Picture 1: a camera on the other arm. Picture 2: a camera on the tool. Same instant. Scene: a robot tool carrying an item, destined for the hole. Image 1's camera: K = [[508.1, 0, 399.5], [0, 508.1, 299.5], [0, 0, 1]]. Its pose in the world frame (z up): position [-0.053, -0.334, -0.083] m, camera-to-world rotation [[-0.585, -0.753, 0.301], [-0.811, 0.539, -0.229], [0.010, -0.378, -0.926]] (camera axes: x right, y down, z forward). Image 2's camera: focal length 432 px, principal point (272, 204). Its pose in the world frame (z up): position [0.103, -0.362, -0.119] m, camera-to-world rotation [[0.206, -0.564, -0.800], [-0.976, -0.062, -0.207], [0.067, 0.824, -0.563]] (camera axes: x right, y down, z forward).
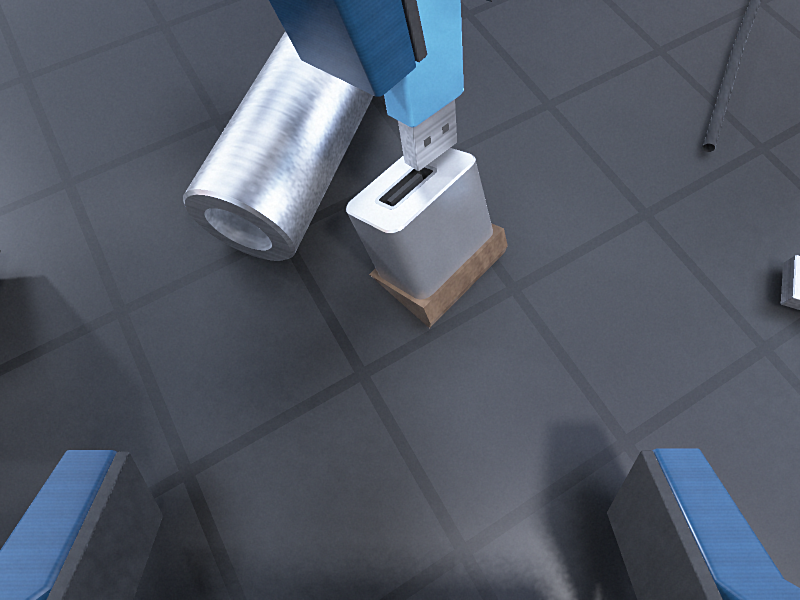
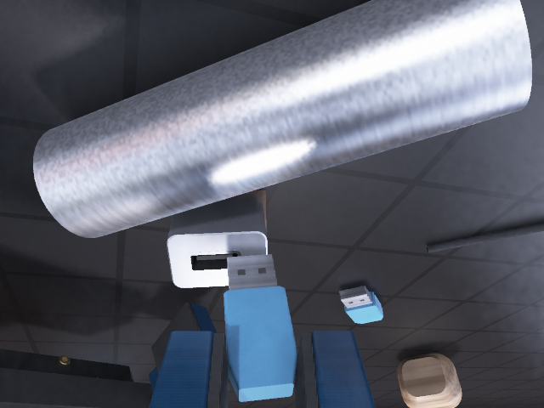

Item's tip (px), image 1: (431, 153)
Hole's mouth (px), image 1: (406, 185)
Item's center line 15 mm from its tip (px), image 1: (424, 90)
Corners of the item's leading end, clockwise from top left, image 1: (404, 163), (443, 134), (457, 142), (418, 172)
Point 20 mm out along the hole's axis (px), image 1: (373, 100)
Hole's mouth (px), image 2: (214, 261)
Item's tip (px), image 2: (249, 260)
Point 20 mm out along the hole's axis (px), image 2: (210, 314)
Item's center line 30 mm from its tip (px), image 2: (262, 364)
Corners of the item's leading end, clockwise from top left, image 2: (226, 256), (272, 253), (271, 264), (227, 267)
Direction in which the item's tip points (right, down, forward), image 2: [-0.13, -0.65, 0.75]
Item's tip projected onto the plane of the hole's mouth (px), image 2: (249, 257)
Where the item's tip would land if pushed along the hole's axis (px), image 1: (432, 158)

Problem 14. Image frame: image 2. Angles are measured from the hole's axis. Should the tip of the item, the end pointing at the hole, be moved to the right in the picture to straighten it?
Yes

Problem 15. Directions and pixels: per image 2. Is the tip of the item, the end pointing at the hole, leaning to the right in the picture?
No

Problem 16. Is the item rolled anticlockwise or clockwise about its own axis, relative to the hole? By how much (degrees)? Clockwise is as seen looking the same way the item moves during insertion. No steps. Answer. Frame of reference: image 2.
Clockwise, 2°

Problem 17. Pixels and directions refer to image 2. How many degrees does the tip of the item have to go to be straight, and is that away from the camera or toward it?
11°, away from the camera

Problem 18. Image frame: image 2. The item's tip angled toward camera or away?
toward

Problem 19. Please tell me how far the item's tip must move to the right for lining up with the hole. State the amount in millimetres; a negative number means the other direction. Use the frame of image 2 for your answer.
-9.3

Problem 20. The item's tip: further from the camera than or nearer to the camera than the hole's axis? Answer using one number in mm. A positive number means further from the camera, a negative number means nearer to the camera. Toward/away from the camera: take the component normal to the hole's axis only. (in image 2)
-1.5

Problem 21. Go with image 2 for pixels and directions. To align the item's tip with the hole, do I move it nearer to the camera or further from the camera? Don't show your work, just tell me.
Further
